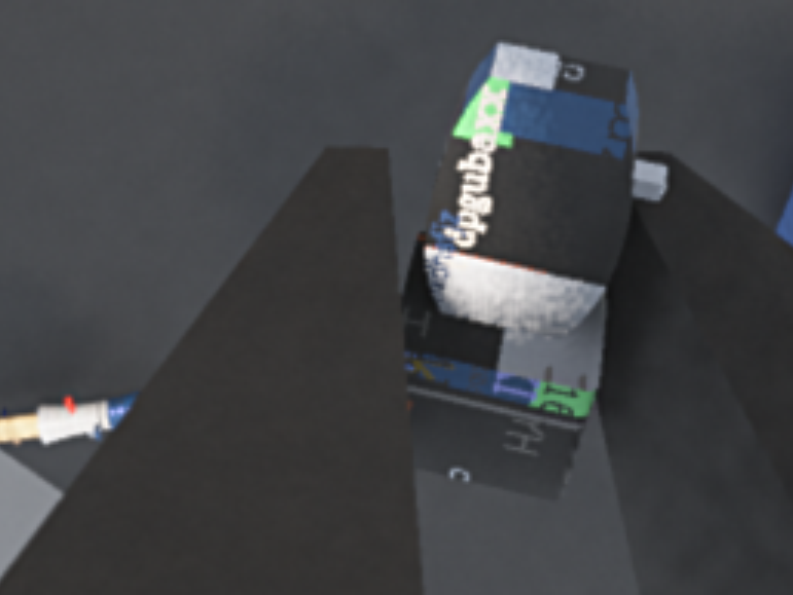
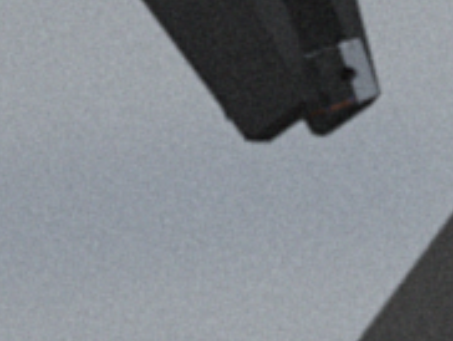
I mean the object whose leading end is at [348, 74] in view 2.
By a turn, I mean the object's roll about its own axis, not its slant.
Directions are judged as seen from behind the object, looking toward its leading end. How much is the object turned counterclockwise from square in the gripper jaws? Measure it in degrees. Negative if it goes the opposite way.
-11
